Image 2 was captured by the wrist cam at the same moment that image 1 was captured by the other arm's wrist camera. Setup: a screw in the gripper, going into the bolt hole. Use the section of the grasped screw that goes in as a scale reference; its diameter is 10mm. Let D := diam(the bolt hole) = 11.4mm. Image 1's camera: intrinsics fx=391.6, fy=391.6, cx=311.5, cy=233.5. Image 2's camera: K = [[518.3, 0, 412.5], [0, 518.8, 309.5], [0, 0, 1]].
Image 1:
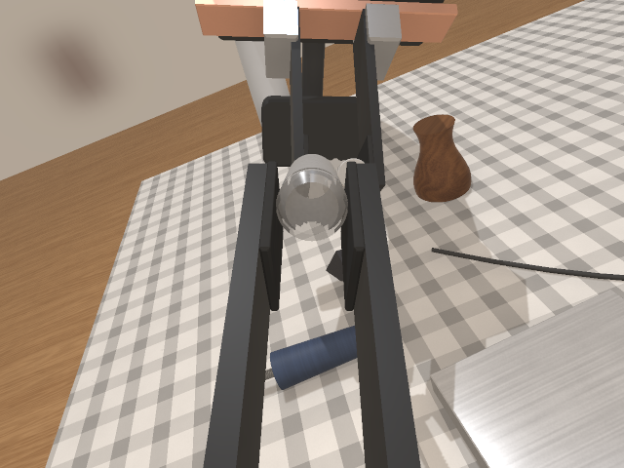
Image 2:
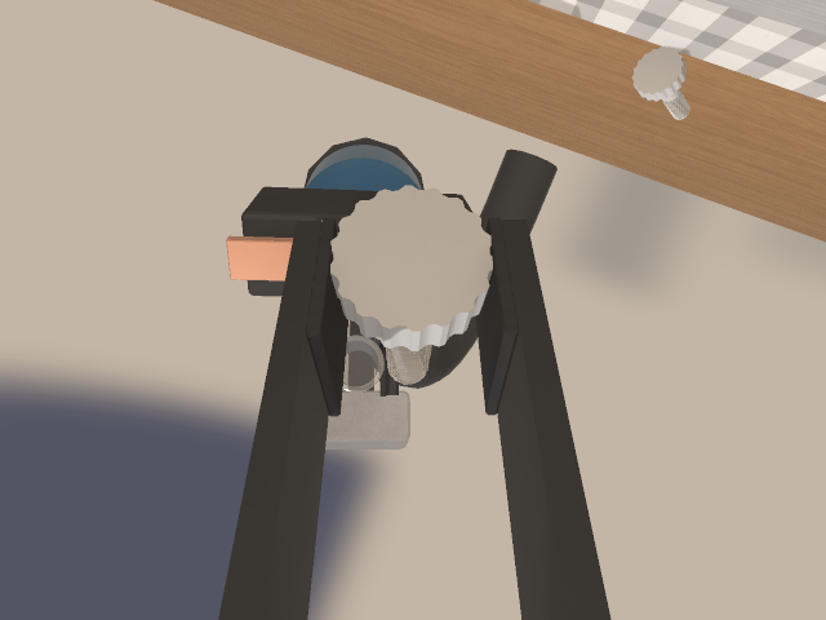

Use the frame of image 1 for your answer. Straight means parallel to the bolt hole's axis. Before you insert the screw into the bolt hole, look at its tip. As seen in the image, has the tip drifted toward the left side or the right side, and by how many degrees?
The right side, 3.9 degrees
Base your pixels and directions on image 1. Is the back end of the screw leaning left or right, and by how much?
Left, 3.9°
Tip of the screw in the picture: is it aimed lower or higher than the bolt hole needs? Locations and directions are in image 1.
higher
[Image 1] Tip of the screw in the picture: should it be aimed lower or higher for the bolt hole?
lower
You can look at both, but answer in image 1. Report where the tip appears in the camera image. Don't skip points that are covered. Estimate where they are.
[353, 174]
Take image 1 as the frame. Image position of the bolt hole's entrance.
[311, 178]
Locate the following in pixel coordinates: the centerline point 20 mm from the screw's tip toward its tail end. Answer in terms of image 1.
[343, 181]
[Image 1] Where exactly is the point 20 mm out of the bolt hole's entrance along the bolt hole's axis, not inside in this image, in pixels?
[311, 170]
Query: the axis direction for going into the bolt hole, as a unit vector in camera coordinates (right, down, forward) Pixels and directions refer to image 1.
[0.00, 0.28, -0.96]
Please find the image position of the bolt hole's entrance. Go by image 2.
[355, 363]
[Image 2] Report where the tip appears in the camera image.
[408, 365]
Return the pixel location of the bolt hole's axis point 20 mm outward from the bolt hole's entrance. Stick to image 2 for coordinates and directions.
[354, 358]
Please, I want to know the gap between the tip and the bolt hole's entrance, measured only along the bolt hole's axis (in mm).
5.2 mm
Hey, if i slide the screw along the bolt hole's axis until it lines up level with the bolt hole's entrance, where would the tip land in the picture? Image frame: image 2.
[406, 366]
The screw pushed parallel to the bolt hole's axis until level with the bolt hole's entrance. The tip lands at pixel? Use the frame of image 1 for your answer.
[355, 176]
